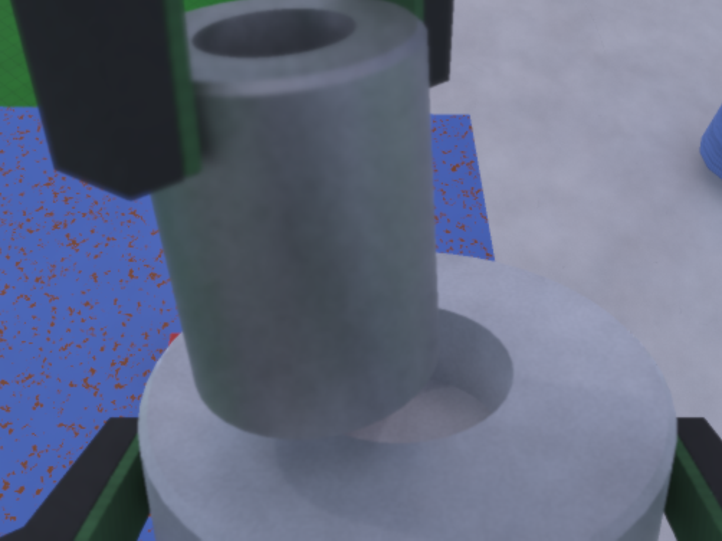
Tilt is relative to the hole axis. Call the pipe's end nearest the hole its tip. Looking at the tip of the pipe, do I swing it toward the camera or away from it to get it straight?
Toward
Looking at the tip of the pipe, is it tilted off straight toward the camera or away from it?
Away
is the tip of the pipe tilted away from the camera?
yes
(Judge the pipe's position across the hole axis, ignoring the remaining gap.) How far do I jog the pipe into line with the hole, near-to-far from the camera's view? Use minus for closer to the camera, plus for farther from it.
+15.5 mm
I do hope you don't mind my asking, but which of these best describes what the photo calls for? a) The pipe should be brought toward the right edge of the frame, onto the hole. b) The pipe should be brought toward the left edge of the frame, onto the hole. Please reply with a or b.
a
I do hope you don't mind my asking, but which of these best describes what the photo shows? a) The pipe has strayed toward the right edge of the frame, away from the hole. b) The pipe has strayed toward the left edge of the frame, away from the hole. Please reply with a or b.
b
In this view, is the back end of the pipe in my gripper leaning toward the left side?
Yes
